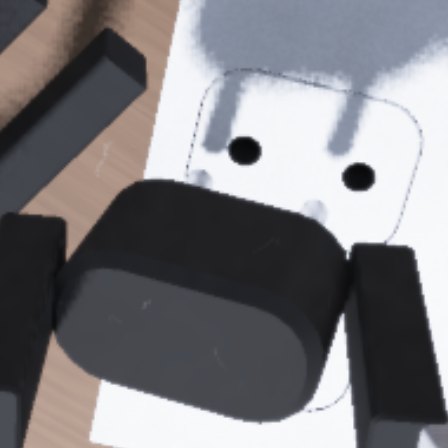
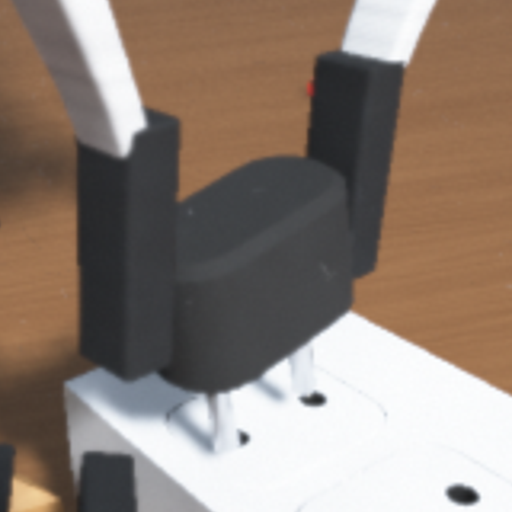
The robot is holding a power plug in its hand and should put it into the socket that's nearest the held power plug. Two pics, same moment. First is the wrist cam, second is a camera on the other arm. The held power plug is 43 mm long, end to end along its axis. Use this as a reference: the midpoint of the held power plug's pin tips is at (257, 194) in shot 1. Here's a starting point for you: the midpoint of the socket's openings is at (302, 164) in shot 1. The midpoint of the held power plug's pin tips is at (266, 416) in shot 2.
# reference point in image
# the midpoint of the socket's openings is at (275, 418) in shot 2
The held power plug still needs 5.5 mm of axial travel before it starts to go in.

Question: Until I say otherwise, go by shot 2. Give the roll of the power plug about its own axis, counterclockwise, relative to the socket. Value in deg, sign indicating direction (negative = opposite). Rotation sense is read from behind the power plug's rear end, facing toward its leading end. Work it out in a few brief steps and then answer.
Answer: Across its leading end, its midline runs from (218, 452) to (312, 382)
Matched to the socket, that would run from (215, 450) to (315, 384)
So it's rolled about 3° counterclockwise
So: 3
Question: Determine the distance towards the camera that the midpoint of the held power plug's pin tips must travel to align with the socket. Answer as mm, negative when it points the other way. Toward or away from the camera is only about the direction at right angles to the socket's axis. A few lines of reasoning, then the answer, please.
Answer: Shot 2: leading end at (266, 416), socket at (275, 418)
Shot 1: leading end at (257, 194), socket at (302, 164)
Let g be the gap along the axis, d the offset away from shot 2's camera, and s the offset to the right in shot 2
s ≈ -1.5 mm
In shot 2 it looks 0.2 mm out along the axis: 0.8 g + 0.6 d = 0.2
In shot 1 it looks 5.6 mm out along the axis: 0.47 g - 0.56 d + 0.68 s = 5.6
Solving: g = 5.6 mm, d = -7.1 mm
So: -7.1
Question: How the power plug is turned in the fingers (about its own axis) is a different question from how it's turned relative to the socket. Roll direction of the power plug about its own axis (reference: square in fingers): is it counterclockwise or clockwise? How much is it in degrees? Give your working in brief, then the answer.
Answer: Across its leading end, its midline runs from (218, 452) to (312, 382)
Square in the fingers, that would run from (221, 454) to (309, 381)
So it's rolled about 4° clockwise
So: 4 degrees clockwise
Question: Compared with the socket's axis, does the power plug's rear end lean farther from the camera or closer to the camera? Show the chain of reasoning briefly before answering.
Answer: Leading end at (266, 416)
30 mm back along its center line: (245, 275)
If it were straight, that would be at (269, 264)
The difference has a component of 9.4 px closer to the camera
At about 3.0 px/mm, that's 9.4 / 3.0 = 3.1 mm
Its rear end leans asin(3.1 / 30) = 6° that way, so its leading end points farther from the camera
So: closer
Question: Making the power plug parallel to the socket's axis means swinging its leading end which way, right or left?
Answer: left
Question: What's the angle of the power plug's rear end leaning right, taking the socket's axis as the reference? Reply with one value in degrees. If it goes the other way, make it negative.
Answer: -7
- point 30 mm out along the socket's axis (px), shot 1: (291, 265)
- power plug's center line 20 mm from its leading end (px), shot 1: (225, 256)
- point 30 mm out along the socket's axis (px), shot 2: (278, 274)
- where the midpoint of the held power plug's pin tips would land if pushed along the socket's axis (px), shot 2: (266, 442)
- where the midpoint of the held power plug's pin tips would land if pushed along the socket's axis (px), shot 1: (260, 177)
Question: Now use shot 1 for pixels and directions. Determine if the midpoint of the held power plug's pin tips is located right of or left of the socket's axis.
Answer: left
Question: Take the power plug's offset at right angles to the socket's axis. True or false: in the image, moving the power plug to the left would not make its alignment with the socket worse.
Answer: False
